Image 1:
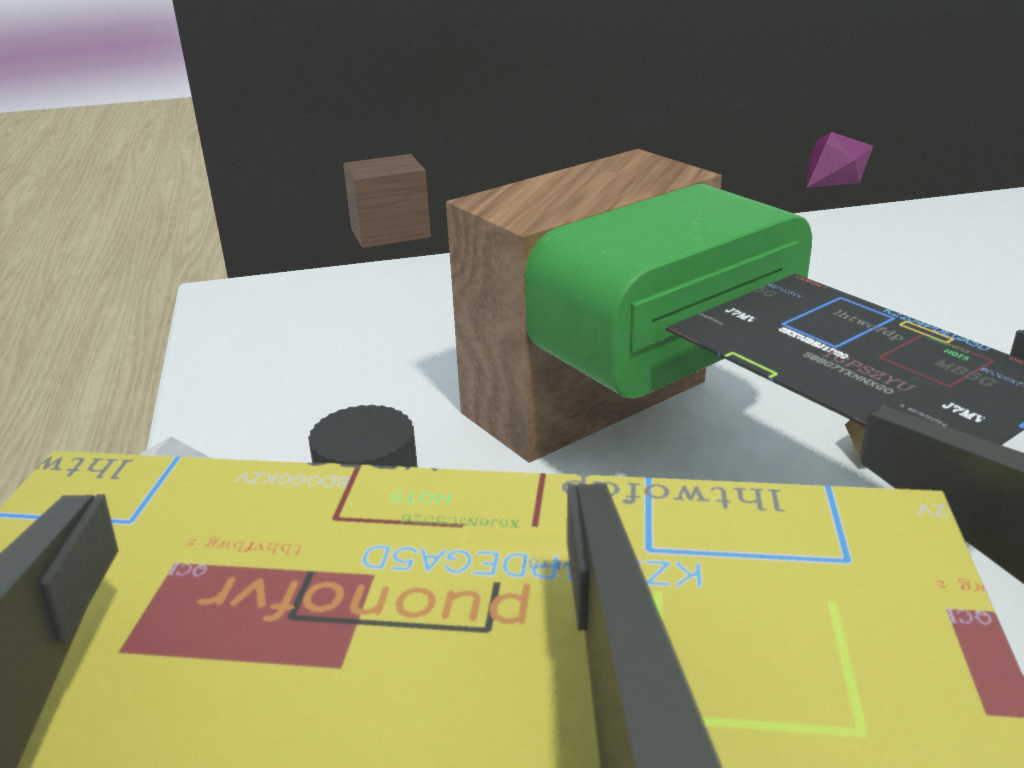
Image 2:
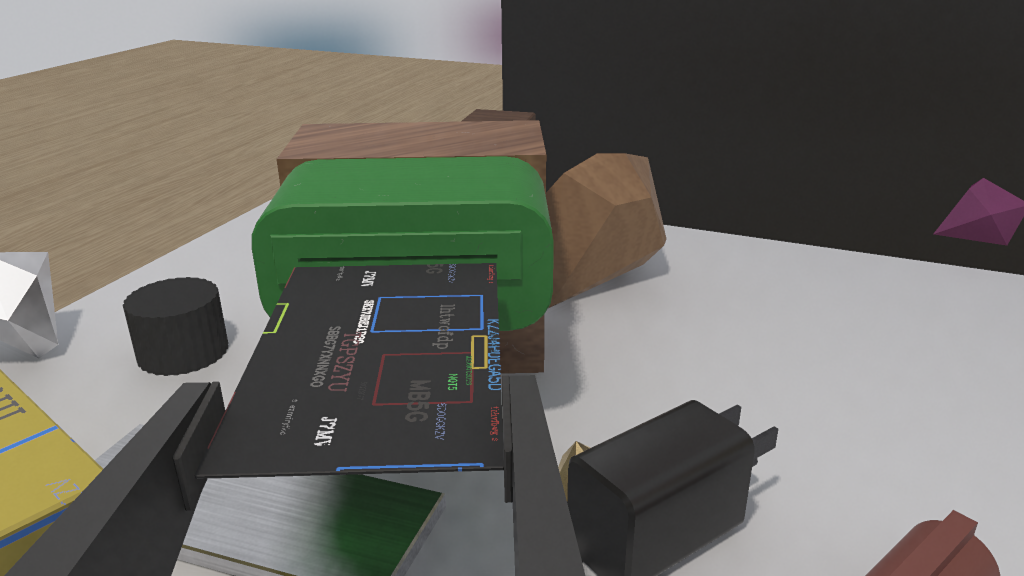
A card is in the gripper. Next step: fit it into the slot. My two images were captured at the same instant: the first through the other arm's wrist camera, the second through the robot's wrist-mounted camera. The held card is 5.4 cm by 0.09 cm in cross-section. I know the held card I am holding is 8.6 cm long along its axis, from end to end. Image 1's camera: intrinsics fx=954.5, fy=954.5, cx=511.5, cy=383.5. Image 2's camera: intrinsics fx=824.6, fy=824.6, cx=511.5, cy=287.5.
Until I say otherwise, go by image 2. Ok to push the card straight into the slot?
Yes. It's lined up and straight, so push it straight in.
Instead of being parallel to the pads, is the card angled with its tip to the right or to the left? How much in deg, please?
0.4 degrees left
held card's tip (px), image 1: (733, 300)
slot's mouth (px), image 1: (720, 294)
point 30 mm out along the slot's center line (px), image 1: (804, 331)
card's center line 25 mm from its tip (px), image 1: (804, 330)
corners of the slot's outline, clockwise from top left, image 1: (654, 318), (780, 268), (779, 272), (653, 323)
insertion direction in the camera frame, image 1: [-0.60, -0.39, 0.70]
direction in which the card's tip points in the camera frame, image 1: [-0.60, -0.39, 0.70]
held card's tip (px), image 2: (395, 266)
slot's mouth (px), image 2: (397, 258)
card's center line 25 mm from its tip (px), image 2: (386, 309)
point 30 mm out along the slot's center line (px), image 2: (385, 310)
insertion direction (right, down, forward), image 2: [-0.03, -0.45, 0.89]
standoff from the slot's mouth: 4.9 mm
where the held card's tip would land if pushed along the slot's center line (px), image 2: (397, 258)
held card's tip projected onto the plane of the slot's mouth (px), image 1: (720, 294)
